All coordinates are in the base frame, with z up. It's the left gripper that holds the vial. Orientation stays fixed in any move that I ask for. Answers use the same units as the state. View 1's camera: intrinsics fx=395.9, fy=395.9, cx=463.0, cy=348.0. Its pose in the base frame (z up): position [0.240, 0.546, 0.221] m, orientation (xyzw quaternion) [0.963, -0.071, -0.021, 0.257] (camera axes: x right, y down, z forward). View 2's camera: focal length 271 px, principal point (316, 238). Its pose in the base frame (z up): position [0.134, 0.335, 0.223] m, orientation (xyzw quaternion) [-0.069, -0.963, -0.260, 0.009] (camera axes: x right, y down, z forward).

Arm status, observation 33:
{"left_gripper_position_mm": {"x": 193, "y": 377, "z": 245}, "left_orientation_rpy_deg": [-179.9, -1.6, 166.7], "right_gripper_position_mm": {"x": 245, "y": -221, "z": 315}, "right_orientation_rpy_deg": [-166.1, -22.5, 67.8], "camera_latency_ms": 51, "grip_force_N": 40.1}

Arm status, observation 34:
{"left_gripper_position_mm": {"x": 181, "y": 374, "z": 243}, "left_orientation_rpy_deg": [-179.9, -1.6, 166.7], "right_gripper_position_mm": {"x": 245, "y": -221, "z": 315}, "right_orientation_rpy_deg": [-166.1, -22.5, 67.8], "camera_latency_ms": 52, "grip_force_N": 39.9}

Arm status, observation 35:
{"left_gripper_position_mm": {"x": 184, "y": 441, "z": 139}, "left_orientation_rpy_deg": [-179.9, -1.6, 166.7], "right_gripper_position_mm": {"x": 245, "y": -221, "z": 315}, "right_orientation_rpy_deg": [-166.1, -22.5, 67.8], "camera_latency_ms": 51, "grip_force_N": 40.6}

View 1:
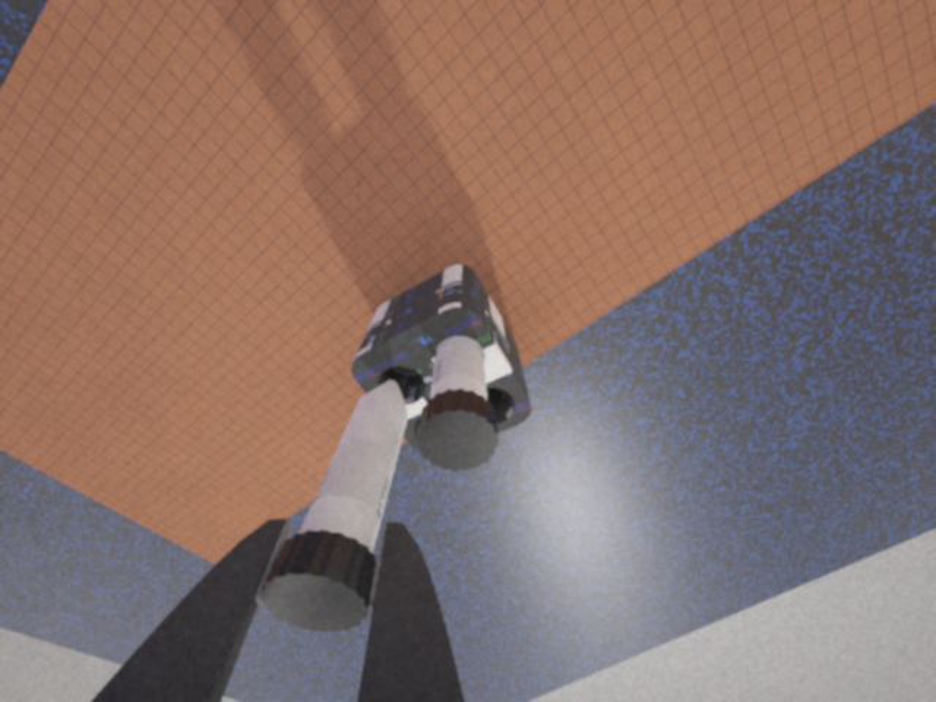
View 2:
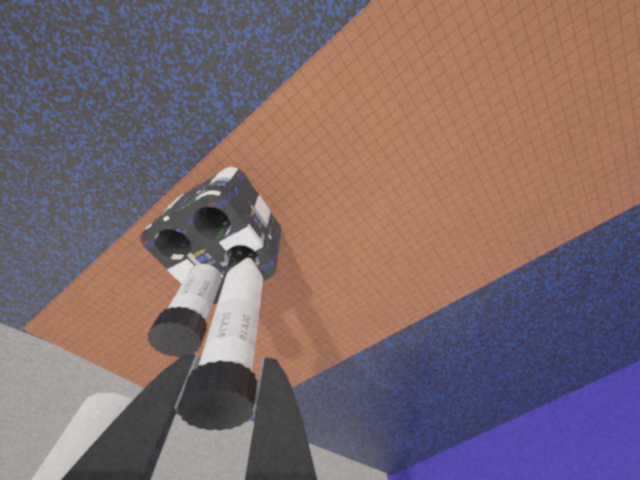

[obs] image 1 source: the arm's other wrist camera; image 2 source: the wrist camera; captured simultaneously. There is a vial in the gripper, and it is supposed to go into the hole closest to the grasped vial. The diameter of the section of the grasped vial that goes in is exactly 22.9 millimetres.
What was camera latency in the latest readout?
51 ms

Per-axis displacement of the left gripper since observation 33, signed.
{"x": -9, "y": 64, "z": -106}

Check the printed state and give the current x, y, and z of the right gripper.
{"x": 245, "y": -221, "z": 315}

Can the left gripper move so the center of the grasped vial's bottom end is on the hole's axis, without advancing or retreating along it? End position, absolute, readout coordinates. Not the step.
{"x": 188, "y": 439, "z": 139}
